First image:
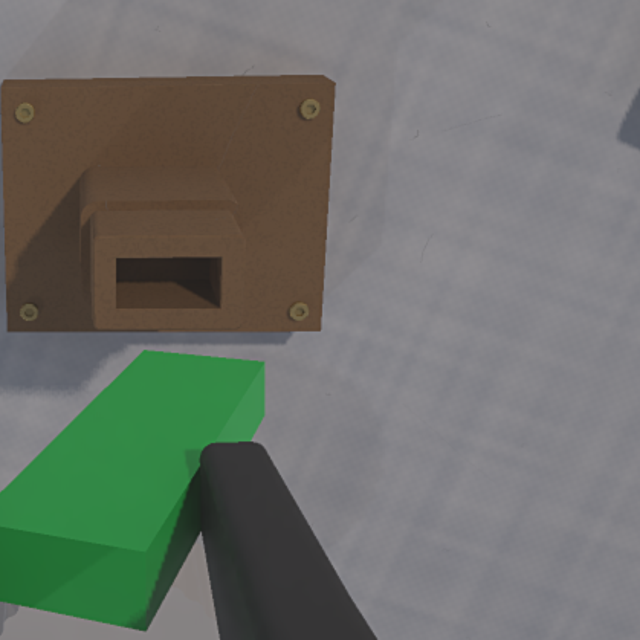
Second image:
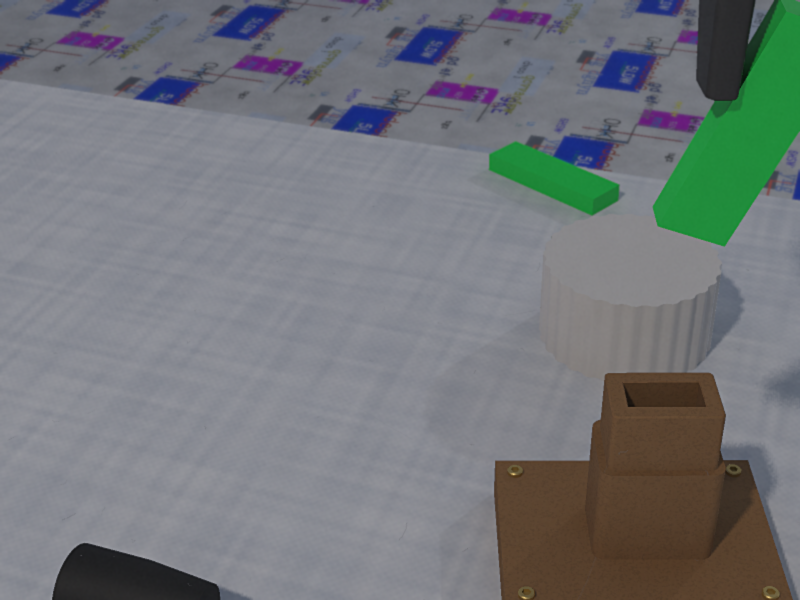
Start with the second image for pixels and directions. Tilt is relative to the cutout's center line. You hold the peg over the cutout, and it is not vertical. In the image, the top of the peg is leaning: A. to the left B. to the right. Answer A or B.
B

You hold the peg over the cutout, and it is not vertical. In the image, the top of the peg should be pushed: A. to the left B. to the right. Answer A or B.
A

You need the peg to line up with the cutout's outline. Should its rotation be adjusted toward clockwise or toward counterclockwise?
It should be adjusted toward clockwise.

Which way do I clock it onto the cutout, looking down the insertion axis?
Clockwise

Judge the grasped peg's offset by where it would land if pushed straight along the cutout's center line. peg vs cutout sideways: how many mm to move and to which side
0.7 mm, left

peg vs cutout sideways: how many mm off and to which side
0.7 mm, right

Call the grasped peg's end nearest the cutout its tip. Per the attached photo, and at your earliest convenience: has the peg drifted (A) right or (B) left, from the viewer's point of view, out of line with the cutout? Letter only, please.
A

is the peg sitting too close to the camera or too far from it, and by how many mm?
too close to the camera, 3.9 mm

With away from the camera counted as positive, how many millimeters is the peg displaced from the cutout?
-3.9 mm
